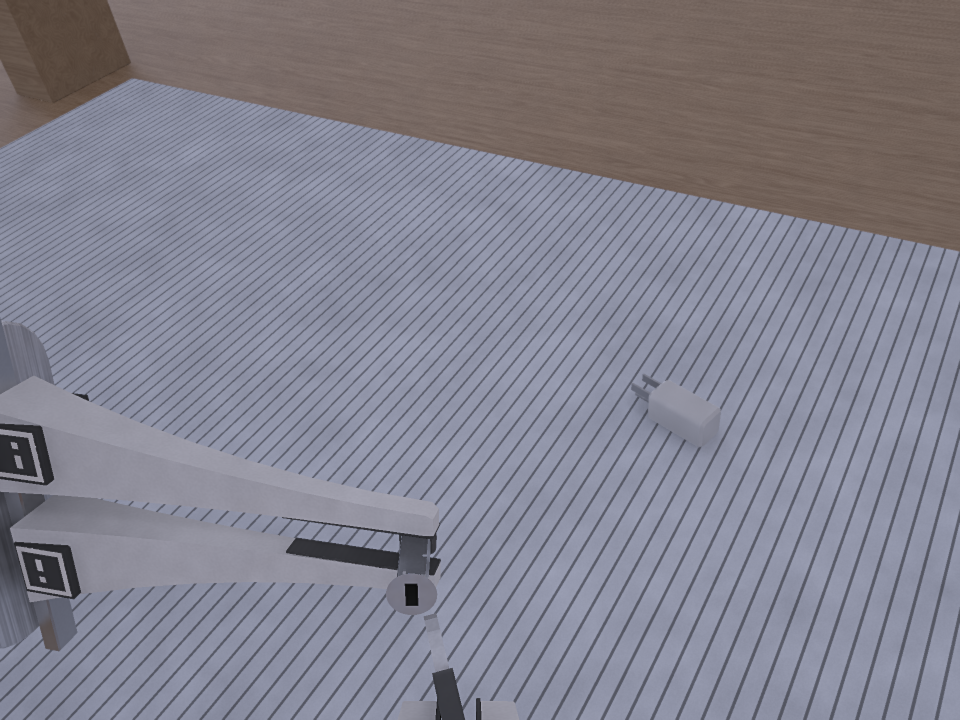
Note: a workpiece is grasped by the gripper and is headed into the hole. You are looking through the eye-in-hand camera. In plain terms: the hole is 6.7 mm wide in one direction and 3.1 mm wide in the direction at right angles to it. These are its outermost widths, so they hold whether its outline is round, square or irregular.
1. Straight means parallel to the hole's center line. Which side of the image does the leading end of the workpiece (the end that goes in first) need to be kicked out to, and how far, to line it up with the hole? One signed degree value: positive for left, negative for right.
-10.9°
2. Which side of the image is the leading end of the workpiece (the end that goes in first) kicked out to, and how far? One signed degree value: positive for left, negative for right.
10.9°
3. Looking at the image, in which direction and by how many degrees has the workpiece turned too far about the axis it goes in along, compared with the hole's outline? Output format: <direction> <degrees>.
counterclockwise 8.6
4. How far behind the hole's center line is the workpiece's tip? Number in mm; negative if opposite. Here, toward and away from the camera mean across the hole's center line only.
-11.7
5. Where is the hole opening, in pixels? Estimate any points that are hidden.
(411, 594)
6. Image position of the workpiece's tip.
(430, 618)
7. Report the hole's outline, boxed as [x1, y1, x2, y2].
[404, 583, 418, 605]
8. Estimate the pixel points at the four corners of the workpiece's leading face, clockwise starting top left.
(423, 616), (436, 613), (437, 619), (425, 623)
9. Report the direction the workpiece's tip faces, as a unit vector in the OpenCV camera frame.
[-0.20, -0.39, 0.90]
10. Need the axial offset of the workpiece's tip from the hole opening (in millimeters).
21.7
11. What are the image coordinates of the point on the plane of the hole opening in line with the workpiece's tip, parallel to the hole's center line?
(434, 555)
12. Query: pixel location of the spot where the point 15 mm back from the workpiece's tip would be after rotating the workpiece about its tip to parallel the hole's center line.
(427, 670)
